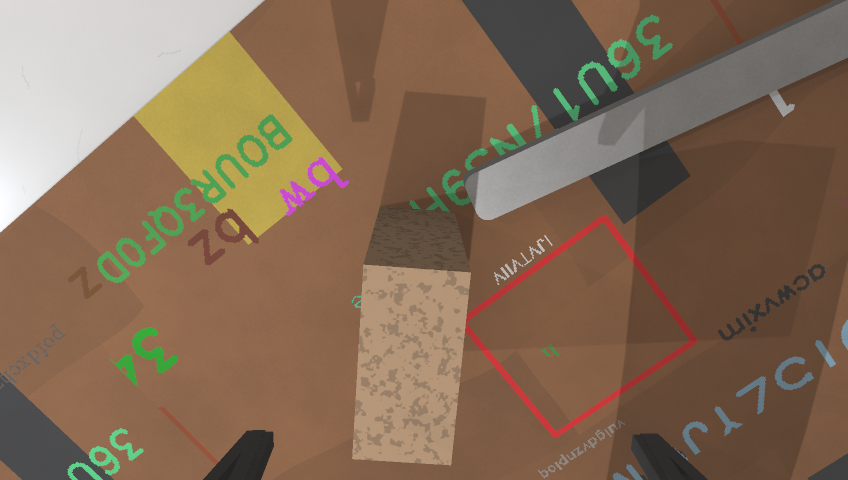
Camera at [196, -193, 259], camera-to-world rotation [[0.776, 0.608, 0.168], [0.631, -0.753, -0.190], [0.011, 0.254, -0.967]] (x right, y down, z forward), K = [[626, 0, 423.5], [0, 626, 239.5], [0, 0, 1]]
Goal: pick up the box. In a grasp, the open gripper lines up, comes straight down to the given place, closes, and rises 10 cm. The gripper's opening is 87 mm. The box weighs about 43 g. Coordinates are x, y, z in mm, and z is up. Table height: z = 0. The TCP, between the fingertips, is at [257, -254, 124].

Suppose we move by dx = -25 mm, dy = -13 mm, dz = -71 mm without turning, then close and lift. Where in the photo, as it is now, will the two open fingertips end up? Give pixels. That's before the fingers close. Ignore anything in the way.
[237, 310] and [486, 312]

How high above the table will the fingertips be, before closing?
54 mm

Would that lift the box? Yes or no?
Yes

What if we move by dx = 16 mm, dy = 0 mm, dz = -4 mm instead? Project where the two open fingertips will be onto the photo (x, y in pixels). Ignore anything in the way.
[330, 464] and [671, 466]

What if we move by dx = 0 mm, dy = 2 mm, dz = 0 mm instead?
[278, 433] and [635, 436]
